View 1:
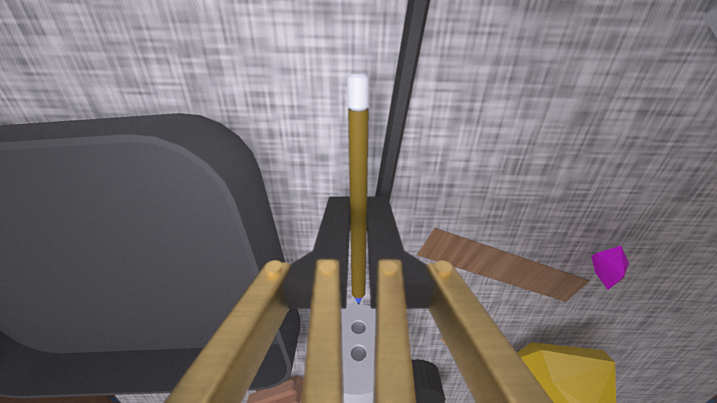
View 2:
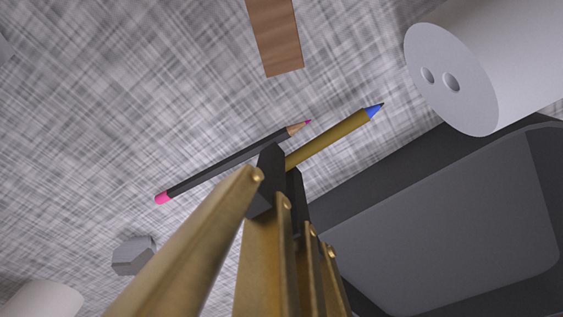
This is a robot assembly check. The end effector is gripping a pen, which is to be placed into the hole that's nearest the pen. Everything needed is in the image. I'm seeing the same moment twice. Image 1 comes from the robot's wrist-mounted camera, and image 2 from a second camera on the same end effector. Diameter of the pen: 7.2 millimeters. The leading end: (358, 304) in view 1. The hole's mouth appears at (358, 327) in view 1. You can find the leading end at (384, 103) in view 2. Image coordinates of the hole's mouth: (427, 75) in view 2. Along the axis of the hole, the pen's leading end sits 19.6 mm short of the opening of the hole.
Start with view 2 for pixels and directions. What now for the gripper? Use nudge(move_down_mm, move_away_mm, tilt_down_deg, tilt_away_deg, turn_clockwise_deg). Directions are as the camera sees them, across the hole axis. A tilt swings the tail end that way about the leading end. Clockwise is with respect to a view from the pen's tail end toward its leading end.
nudge(-0.1, 0.1, 0, 0, 0)

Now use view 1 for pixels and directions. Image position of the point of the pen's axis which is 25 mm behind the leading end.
(358, 269)

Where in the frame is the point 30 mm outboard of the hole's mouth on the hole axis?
(358, 290)

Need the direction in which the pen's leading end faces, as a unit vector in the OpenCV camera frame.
[0.00, 0.86, 0.51]

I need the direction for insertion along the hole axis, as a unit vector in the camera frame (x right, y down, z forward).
[0.00, 0.86, 0.51]

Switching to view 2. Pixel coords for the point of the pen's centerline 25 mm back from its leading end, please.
(335, 133)

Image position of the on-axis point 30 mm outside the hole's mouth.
(362, 115)

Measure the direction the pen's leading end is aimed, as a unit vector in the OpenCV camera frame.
[0.80, -0.51, -0.30]

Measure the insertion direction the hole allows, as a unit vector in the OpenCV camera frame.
[0.80, -0.51, -0.30]

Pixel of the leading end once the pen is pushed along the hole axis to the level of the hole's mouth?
(427, 75)

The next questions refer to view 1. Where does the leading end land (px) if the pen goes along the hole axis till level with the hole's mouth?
(358, 327)

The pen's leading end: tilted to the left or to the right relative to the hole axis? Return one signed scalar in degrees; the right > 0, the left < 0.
0
